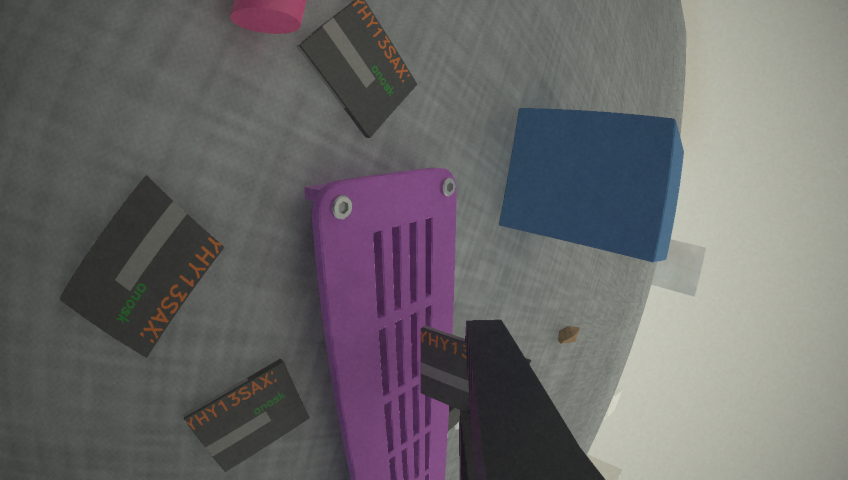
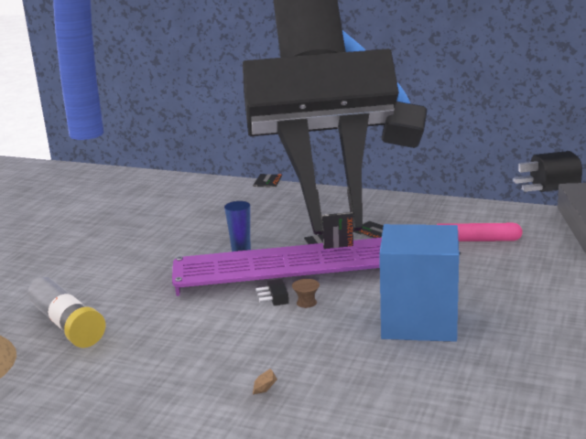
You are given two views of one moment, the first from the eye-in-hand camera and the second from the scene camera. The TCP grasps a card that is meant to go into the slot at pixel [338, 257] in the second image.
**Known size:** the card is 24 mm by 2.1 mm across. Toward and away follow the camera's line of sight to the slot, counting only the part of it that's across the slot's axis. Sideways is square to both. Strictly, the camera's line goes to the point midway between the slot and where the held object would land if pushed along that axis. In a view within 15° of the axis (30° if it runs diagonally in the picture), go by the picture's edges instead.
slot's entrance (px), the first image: [414, 347]
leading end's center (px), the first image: [422, 360]
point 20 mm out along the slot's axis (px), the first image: [464, 374]
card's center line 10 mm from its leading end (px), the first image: [451, 372]
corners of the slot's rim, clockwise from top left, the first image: [411, 315], [417, 312], [418, 376], [412, 379]
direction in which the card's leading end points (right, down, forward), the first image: [-0.83, -0.18, 0.53]
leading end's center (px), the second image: [338, 247]
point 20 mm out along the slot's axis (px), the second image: [337, 234]
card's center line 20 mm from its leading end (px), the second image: [337, 226]
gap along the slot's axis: 7 mm
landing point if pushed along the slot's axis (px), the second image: [338, 254]
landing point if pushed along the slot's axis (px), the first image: [405, 351]
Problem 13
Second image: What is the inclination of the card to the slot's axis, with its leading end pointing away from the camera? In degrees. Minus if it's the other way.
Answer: 10
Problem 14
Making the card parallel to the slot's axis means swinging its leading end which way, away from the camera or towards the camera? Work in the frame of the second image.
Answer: towards
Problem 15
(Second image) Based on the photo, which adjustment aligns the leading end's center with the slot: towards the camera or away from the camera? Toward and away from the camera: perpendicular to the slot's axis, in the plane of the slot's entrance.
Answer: towards
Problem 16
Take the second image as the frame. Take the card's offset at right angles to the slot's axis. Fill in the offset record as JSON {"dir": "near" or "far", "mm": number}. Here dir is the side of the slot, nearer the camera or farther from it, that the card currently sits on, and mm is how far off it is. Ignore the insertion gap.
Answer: {"dir": "far", "mm": 4}
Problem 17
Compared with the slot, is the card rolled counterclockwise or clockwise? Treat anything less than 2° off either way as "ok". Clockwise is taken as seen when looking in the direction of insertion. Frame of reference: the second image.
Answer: ok
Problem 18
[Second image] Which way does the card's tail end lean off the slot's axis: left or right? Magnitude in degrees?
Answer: 1° right
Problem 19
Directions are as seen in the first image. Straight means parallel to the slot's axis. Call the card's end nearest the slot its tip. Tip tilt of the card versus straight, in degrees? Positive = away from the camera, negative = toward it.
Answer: -7°
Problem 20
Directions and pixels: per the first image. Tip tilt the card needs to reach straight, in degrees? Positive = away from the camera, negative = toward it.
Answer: +7°
